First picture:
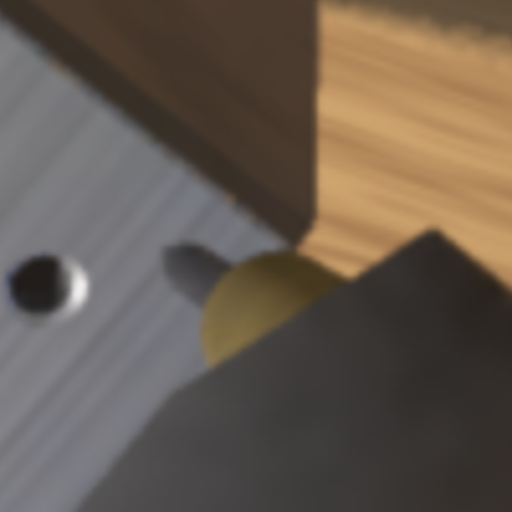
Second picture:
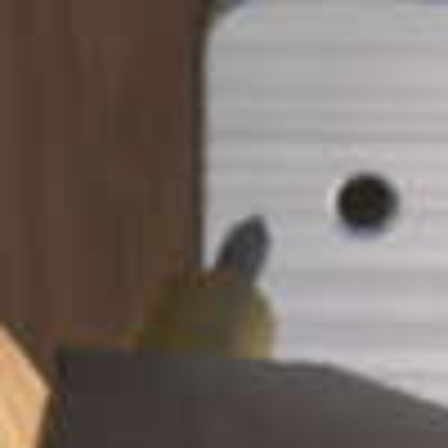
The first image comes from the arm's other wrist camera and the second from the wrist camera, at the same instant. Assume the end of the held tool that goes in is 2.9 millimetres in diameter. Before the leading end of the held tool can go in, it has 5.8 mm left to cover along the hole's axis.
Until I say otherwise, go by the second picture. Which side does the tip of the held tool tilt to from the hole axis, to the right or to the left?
Right

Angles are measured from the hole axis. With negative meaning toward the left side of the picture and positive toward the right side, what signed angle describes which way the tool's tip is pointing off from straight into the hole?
+6.1°

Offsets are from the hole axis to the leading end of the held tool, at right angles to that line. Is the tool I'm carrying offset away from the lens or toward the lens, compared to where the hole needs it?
It's offset toward the lens.

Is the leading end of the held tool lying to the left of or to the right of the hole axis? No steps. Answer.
Left

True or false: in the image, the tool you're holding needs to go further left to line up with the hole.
False

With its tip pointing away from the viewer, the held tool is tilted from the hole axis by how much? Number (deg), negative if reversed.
-1.1
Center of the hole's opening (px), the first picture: [44, 288]
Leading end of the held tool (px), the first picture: [163, 250]
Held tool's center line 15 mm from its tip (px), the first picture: [265, 318]
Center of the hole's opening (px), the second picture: [363, 205]
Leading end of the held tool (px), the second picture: [259, 215]
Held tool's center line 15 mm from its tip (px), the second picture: [213, 320]
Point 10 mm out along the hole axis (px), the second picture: [360, 268]
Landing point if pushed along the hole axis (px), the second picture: [265, 181]
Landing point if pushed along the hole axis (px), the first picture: [136, 218]
